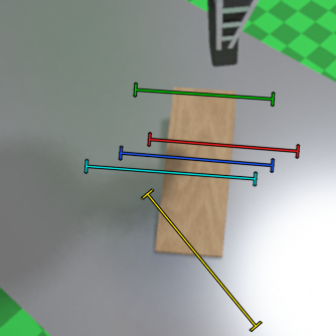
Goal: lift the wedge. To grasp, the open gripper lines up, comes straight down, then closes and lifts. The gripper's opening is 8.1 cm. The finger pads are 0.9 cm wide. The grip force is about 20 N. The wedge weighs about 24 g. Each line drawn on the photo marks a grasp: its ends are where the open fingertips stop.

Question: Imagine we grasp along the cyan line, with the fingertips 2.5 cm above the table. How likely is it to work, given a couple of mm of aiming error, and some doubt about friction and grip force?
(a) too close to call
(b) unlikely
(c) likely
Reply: b
